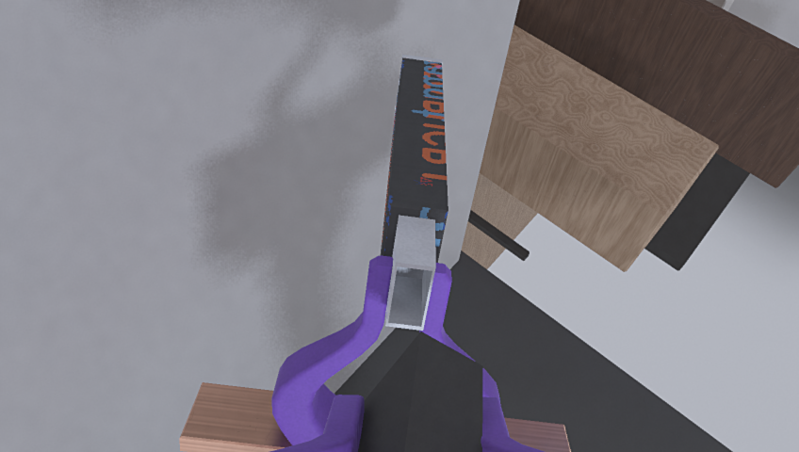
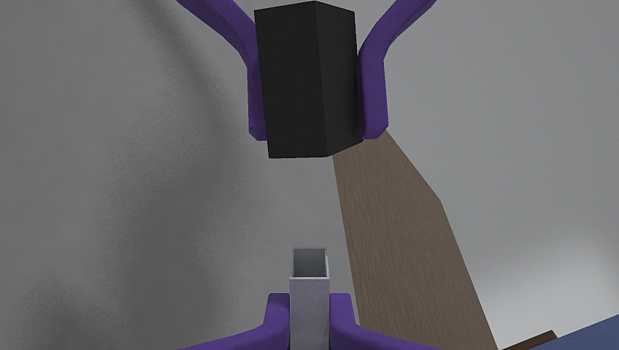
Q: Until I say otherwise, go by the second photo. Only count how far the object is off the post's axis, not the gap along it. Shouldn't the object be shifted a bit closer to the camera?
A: Yes
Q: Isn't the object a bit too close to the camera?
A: No
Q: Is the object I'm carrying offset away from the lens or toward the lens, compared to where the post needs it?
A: It's offset away from the lens.
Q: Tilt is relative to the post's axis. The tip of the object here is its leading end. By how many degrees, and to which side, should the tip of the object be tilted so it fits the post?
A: 5° to the left
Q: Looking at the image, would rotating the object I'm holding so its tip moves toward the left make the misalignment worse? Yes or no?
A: No
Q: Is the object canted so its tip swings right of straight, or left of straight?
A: Right
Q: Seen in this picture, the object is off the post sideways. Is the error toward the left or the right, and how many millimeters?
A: Toward the right, 2.3 mm
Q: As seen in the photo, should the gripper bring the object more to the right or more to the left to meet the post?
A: It should bring it more to the left.
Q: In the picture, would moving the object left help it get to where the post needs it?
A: Yes
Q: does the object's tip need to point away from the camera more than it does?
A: yes
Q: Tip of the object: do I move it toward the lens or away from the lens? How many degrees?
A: Away from the lens, 5°
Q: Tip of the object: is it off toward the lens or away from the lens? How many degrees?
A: Toward the lens, 5°
